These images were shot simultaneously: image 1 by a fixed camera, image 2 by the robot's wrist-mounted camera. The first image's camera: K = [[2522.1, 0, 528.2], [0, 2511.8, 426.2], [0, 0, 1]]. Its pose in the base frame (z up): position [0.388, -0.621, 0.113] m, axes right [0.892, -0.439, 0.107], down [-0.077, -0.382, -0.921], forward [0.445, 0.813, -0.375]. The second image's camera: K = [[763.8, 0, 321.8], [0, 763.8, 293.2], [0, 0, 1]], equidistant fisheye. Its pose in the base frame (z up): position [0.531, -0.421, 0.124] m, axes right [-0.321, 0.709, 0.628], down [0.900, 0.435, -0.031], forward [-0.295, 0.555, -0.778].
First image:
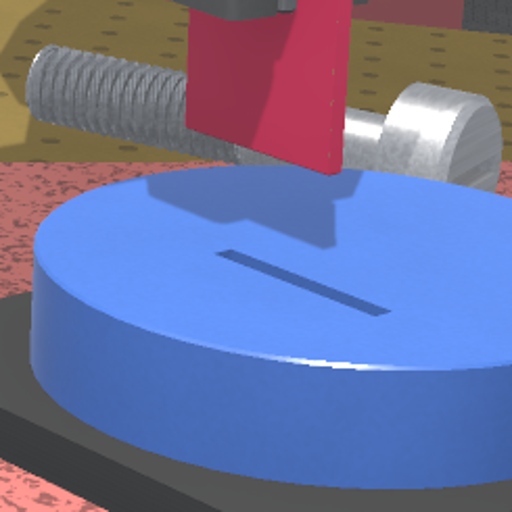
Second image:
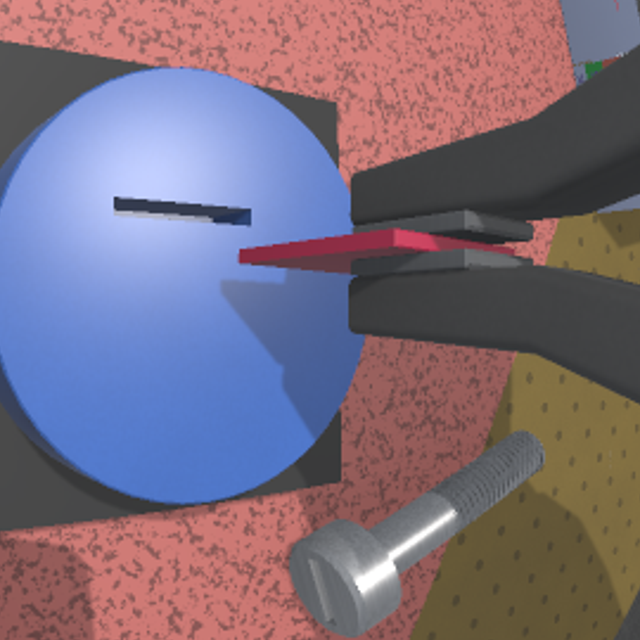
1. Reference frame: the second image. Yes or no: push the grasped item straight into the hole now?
No. Roll the grasped item 2° anticlockwise, as seen from its back end. Move the grasped item 11 mm toward the top of the picture and 13 mm nearer to the camera. Then guide it straight in.
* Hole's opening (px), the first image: (301, 281)
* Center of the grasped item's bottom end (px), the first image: (261, 150)
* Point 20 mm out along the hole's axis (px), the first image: (314, 108)
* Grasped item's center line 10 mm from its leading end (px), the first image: (265, 65)
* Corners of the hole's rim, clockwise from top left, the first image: (213, 253), (231, 249), (392, 311), (375, 316)
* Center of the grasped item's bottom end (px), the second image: (301, 263)
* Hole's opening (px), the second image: (186, 212)
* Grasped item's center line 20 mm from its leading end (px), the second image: (393, 254)
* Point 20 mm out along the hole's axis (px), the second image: (257, 194)
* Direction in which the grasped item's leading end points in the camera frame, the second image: [-0.65, 0.03, 0.76]
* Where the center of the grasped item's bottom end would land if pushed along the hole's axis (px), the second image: (265, 266)
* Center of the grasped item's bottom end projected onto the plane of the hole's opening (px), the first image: (255, 232)
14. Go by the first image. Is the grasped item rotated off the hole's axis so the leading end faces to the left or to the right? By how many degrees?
Right, 1°
